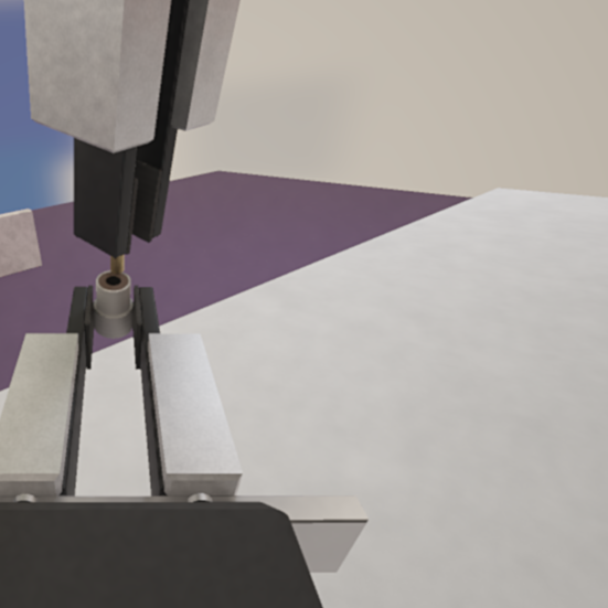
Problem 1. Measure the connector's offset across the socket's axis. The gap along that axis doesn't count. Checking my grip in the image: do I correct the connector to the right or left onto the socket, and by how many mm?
Left, 1 mm
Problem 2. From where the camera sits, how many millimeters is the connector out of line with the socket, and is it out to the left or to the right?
1 mm, to the right
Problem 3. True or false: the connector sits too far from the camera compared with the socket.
True
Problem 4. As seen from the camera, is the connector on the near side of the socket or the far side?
far
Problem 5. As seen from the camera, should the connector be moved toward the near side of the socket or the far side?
near
